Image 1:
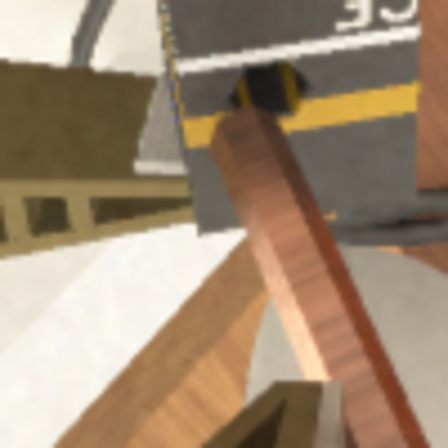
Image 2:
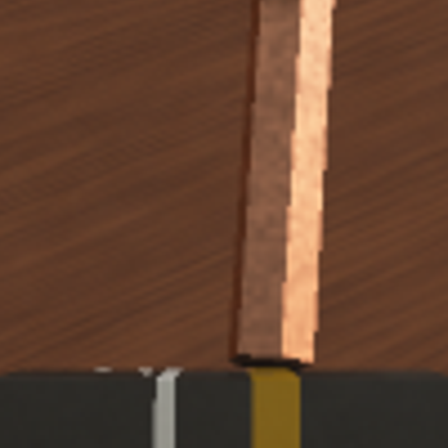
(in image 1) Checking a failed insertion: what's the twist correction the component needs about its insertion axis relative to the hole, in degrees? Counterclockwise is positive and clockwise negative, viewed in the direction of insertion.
-12°

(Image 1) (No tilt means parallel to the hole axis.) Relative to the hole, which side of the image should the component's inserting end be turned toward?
Right

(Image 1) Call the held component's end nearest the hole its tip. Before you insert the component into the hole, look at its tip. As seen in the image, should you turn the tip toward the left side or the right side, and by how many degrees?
The right side, 8 degrees

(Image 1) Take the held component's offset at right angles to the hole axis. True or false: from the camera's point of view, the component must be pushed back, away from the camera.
False

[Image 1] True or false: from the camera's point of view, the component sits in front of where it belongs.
False

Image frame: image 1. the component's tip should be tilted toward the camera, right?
no

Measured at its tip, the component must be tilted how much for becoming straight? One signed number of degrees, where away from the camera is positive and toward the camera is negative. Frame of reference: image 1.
+5°

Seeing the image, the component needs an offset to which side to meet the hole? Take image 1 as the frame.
The right

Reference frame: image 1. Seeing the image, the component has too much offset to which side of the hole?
The left

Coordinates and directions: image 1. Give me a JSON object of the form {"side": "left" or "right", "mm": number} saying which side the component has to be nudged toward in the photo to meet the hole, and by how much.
{"side": "right", "mm": 3.9}
